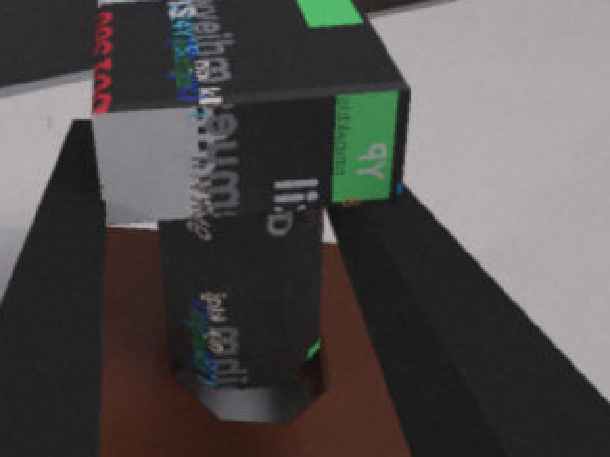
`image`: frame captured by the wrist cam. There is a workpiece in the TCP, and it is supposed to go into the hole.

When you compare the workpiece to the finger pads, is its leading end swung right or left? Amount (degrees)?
6 degrees right

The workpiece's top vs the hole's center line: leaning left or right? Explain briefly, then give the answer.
Leading end at (240, 331)
50 mm back along its center line: (235, 142)
If it were straight, that would be at (266, 143)
The difference has a component of 31.2 px left
At about 5.35 px/mm, that's 31.2 / 5.35 = 5.8 mm
Its top leans asin(5.8 / 50) = 7° that way, so its leading end points right
Final answer: left

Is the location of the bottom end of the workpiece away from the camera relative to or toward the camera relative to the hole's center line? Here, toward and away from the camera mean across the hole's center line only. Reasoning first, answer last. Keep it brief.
Leading end at (240, 331), hole at (249, 354)
Gap along the axis ≈ 4.8 mm
Pushed straight in, it lands at (238, 347)
Its miss has a component of 4.9 px away from the camera
Scale that way ≈ 3.59 px/mm
Offset = 4.9 / 3.59 = 1.4 mm
Final answer: away
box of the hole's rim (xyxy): [175, 298, 325, 420]
